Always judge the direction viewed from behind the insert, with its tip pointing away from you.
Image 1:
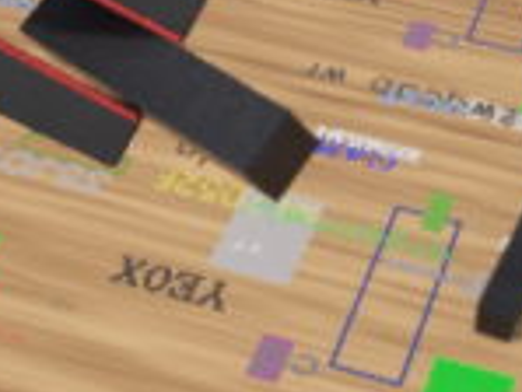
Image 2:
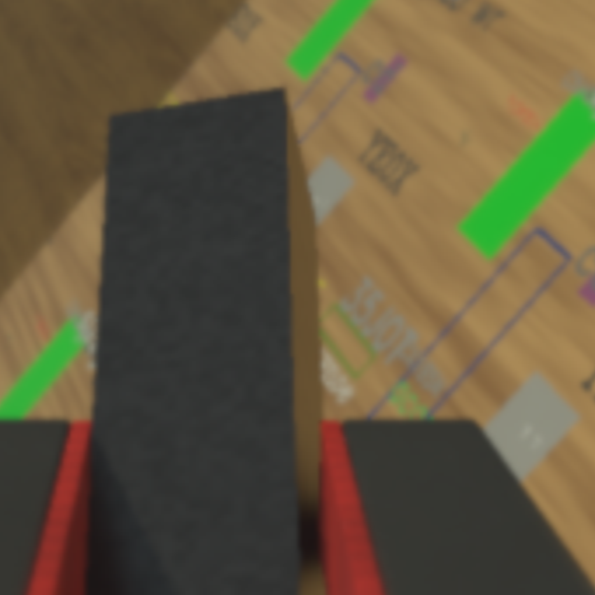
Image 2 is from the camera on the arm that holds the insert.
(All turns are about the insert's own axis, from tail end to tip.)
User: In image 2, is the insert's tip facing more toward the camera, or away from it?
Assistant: Away
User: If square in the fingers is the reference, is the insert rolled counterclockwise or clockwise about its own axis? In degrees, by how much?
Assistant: Counterclockwise, 12°
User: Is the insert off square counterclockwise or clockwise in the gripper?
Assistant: Counterclockwise
